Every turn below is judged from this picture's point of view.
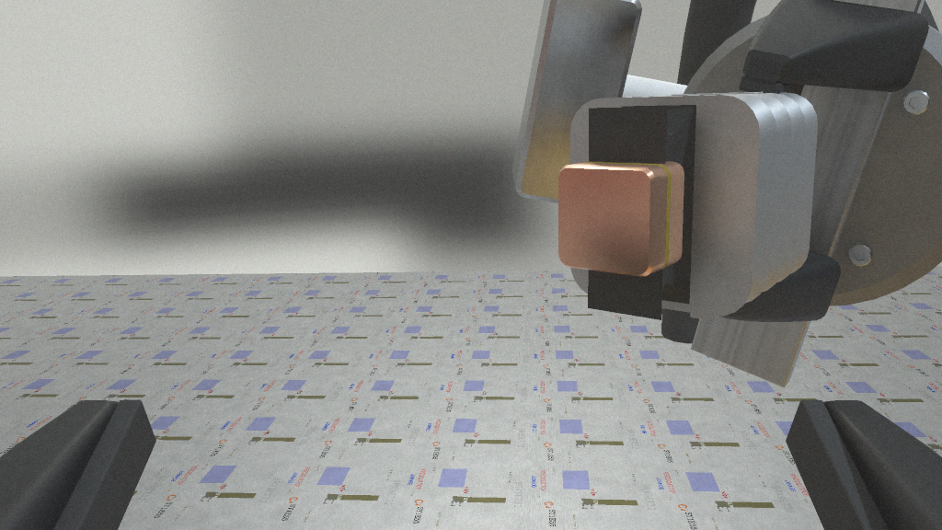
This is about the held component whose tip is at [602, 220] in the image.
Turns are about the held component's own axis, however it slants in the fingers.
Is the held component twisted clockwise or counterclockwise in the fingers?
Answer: Counterclockwise
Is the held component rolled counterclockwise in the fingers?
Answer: Yes
